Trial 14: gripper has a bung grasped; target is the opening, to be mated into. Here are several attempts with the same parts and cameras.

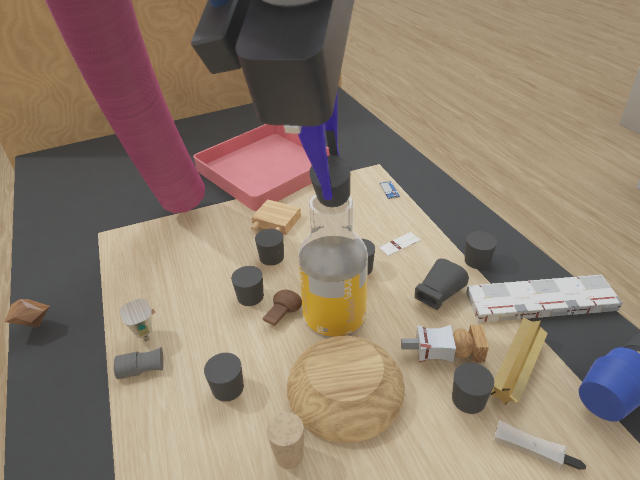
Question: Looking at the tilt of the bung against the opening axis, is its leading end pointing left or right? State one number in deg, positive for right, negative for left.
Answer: +5
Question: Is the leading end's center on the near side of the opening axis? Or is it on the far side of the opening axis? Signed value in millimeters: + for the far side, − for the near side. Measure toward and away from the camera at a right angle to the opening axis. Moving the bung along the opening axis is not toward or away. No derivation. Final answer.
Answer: 0

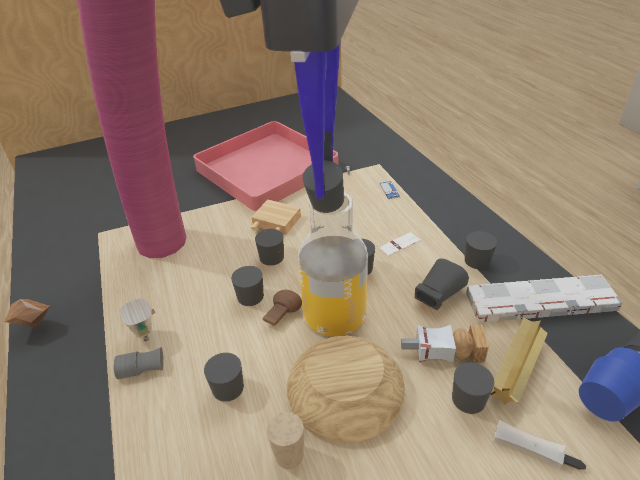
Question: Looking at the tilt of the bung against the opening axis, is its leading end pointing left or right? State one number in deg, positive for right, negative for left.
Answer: +6
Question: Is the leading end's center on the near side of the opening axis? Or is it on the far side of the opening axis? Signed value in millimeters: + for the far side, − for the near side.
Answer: -3

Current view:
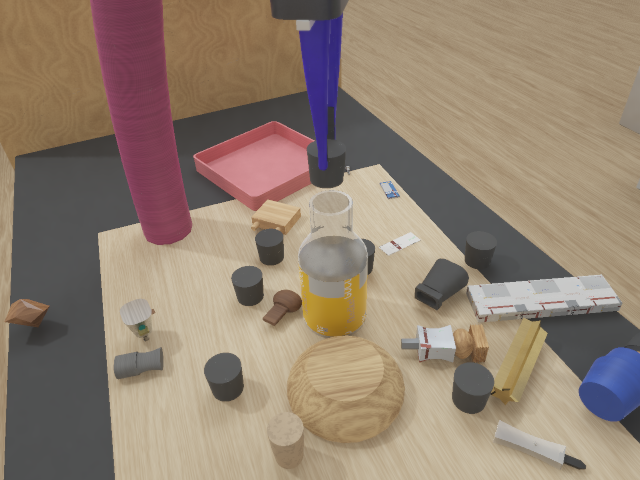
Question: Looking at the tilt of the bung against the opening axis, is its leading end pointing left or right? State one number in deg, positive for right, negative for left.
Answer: -1
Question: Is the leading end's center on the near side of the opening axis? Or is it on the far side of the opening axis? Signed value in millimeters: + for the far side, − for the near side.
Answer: +15

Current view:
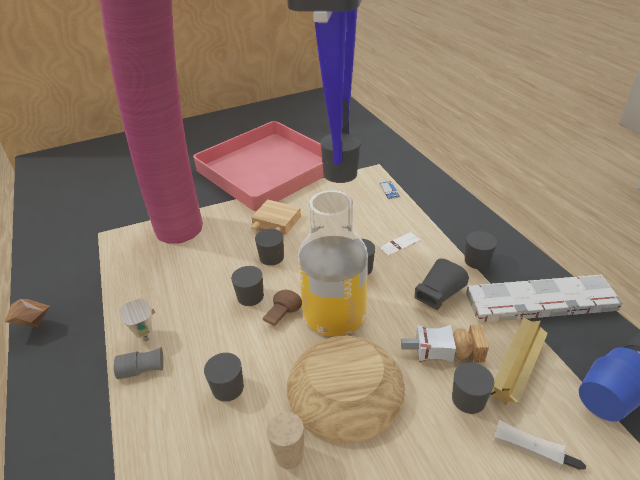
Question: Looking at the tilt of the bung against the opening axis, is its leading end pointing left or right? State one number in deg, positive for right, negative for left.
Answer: -1
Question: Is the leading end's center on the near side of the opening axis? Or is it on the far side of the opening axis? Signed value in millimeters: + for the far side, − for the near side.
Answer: +12

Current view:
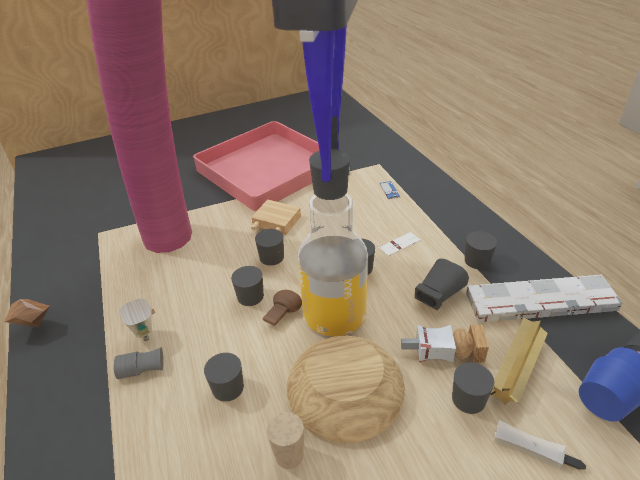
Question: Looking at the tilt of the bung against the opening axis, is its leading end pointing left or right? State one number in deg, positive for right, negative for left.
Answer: 0
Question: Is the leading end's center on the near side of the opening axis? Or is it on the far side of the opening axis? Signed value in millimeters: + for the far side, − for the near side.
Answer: 0

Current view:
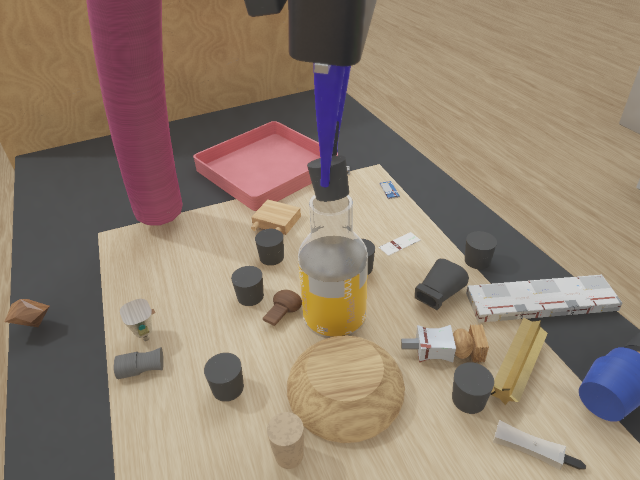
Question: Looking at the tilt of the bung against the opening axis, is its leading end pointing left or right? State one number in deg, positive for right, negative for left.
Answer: +9
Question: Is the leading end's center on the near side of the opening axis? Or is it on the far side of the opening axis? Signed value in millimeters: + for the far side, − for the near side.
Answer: +2

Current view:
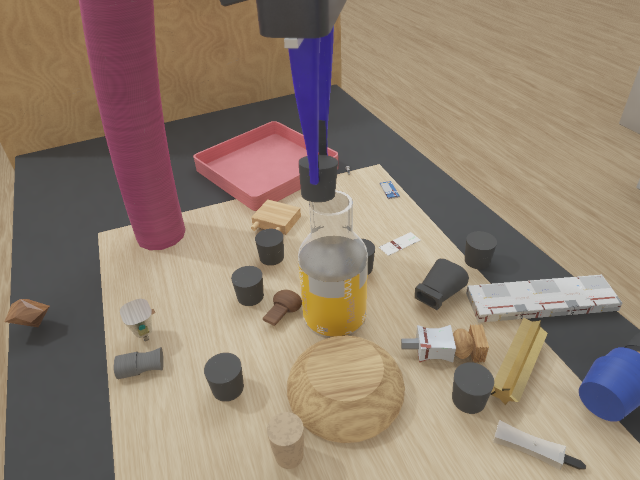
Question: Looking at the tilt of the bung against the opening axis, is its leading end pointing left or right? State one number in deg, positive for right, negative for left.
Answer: -3
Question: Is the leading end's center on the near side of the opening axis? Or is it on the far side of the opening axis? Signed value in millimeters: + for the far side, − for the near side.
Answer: +1

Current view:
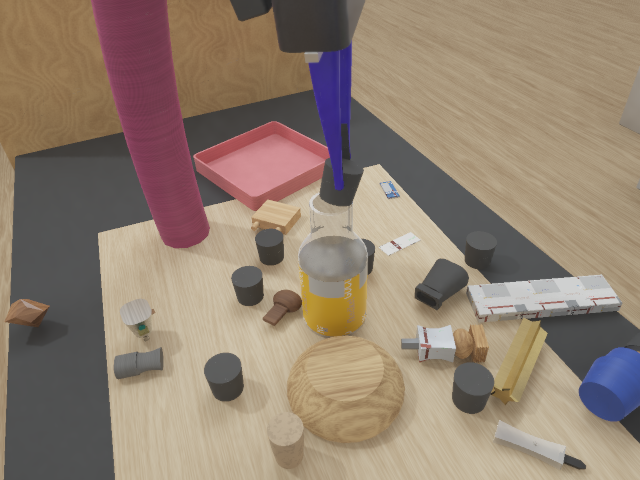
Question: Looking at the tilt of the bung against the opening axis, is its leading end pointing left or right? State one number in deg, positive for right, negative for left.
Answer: -15
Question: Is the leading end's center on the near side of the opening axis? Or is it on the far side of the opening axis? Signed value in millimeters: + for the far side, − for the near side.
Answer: -4
